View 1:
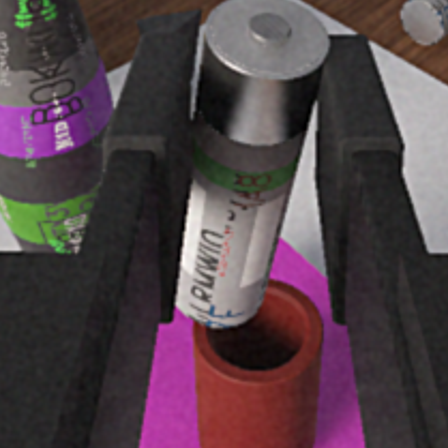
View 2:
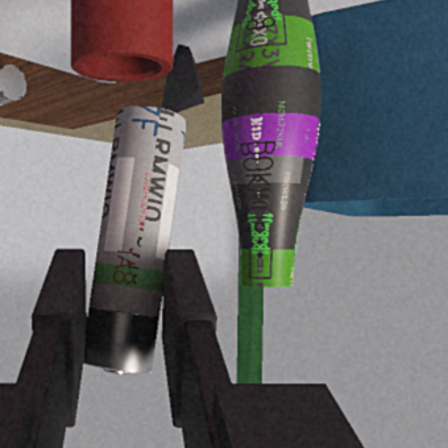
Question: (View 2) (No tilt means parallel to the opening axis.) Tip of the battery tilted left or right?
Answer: Right
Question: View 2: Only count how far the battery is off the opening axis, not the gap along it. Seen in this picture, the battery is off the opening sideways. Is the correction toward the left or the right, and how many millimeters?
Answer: Toward the left, 7.8 mm
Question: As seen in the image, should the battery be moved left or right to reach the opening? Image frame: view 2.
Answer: Left
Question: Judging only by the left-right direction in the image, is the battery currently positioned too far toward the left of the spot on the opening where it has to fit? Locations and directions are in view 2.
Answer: No
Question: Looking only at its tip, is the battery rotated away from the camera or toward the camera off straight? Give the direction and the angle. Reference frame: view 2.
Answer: Away from the camera, 6°
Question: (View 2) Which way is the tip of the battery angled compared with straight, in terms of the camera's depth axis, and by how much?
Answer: Away from the camera, 6°
